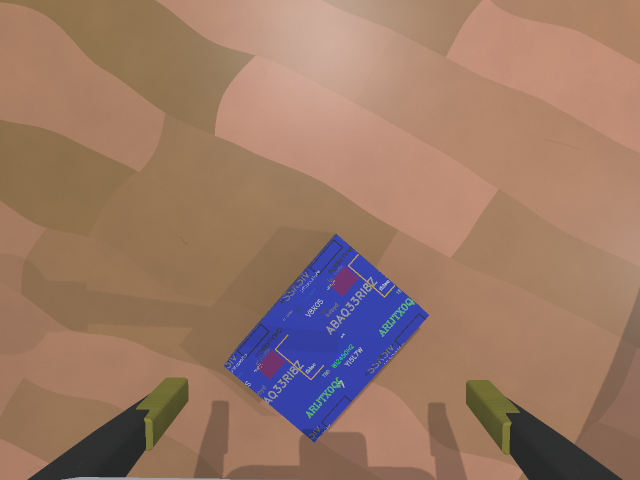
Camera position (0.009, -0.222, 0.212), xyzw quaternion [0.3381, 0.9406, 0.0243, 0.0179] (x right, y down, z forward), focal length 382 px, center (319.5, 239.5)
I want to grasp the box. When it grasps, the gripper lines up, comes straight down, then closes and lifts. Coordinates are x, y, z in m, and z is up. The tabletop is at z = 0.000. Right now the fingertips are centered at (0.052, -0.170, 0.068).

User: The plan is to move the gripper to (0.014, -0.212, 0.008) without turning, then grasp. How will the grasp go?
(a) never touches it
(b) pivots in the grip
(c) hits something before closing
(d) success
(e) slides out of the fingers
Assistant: e
